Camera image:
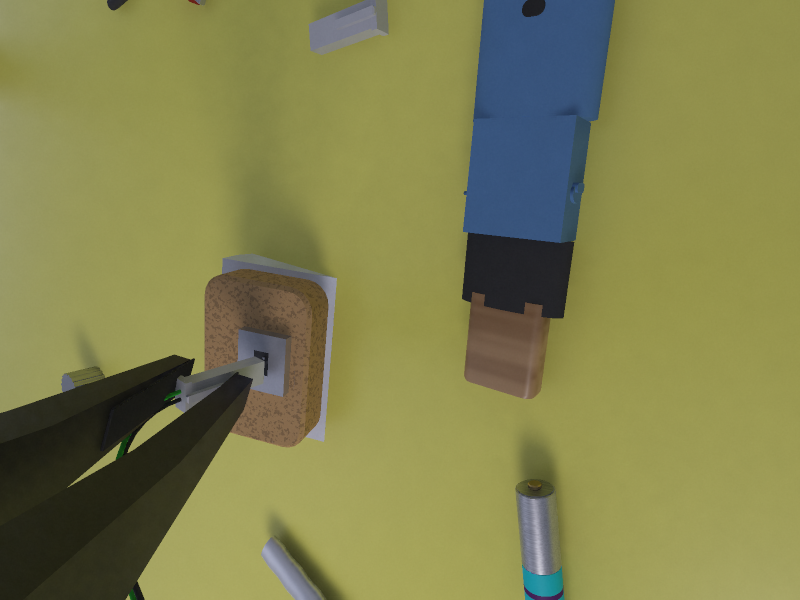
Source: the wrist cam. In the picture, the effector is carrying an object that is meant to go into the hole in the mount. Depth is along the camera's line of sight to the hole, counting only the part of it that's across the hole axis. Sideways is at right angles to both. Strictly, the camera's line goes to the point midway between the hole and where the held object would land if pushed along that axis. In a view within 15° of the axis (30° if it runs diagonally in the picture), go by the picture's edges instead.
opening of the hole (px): (260, 363)
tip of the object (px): (259, 369)
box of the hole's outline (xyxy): [253, 350, 268, 376]
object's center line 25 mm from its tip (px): (188, 392)
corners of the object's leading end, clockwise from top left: (255, 356), (265, 361), (264, 383), (254, 378)
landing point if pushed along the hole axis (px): (265, 366)
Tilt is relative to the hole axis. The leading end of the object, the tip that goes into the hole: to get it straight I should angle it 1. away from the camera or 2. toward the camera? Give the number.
1
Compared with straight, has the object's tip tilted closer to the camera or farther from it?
Closer to the camera.
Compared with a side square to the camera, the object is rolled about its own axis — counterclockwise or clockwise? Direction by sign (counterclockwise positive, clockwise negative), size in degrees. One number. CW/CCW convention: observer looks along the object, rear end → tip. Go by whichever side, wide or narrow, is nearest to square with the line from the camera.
-31
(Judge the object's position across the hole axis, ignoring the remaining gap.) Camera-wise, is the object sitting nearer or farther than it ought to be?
nearer
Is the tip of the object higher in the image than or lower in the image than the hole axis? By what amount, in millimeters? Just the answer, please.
lower, 1.6 mm
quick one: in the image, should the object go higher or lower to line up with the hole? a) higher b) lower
a
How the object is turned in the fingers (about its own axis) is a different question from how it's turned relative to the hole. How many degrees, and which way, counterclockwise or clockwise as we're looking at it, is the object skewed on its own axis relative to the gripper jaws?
14 degrees counterclockwise
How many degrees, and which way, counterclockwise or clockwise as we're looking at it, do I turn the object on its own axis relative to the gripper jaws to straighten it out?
14 degrees clockwise
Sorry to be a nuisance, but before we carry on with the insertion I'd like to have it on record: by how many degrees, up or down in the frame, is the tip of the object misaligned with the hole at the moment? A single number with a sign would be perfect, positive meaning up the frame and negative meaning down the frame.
-13°
